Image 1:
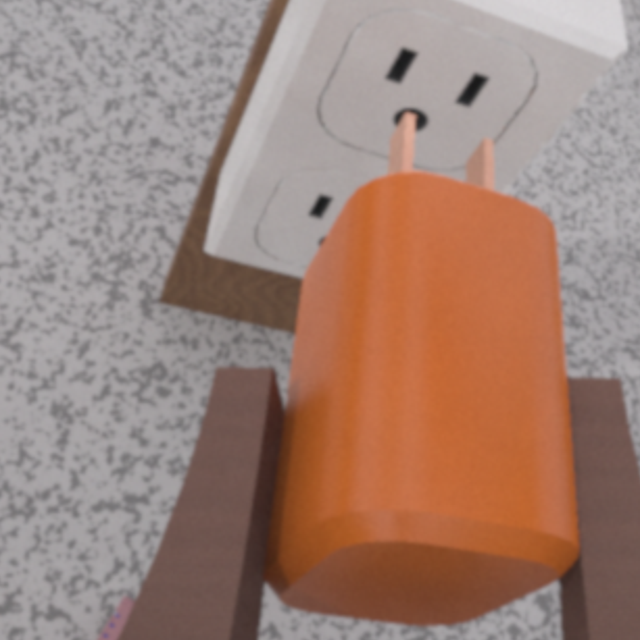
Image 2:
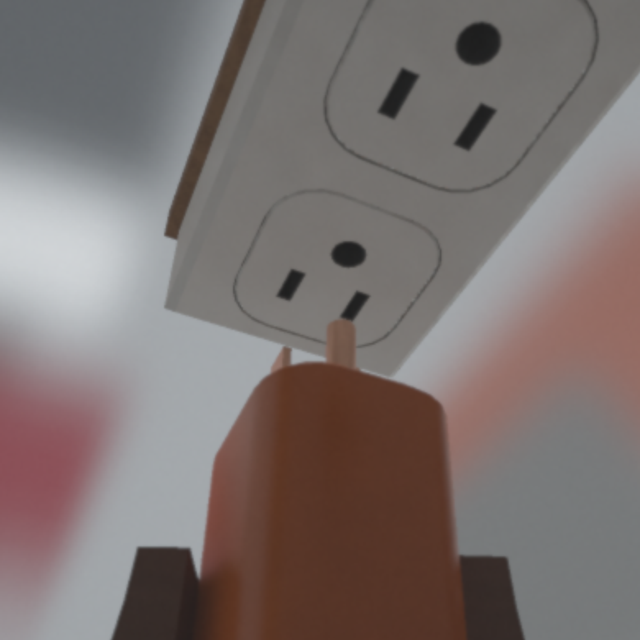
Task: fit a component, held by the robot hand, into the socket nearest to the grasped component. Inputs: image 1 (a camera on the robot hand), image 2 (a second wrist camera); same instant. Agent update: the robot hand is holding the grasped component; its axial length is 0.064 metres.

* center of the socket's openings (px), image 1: (424, 98)
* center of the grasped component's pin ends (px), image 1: (428, 157)
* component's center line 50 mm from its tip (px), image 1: (416, 467)
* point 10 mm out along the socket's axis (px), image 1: (422, 142)
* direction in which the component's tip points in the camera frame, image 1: [0.02, -0.80, 0.59]
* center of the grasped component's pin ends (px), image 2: (327, 348)
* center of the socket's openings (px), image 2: (334, 277)
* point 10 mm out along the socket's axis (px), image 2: (333, 318)
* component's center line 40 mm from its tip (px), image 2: (322, 566)
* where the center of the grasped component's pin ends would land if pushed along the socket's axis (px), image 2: (329, 285)
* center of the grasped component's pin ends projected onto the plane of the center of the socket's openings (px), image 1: (430, 89)
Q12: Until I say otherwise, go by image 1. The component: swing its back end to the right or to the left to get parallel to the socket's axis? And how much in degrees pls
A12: 0°
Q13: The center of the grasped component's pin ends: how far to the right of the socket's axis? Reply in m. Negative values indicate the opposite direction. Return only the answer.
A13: 0.0010
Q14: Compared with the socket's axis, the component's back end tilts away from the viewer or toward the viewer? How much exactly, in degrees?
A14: 0°
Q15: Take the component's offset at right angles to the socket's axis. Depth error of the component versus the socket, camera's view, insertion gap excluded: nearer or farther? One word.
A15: nearer
